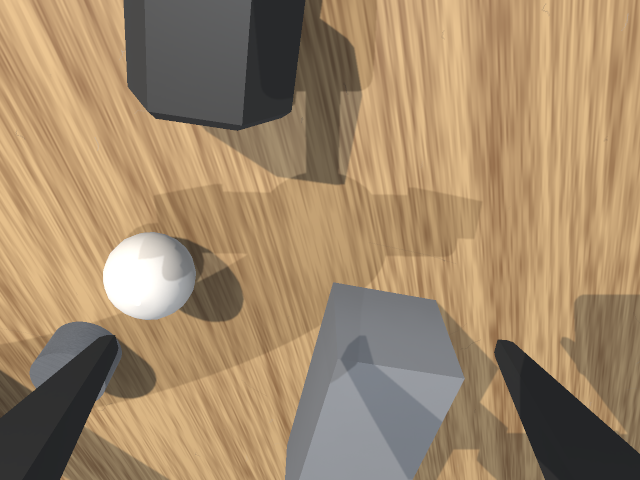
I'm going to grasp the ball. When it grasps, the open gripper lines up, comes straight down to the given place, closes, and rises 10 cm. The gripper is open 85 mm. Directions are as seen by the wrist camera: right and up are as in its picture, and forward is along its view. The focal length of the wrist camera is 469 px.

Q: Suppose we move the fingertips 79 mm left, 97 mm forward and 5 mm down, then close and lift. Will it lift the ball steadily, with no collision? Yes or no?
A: No

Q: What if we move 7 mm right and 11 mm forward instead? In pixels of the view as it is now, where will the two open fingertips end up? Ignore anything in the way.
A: (164, 331) and (505, 335)

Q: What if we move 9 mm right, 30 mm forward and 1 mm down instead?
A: (192, 322) and (487, 326)

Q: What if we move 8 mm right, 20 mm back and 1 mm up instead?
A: (113, 359) and (580, 364)
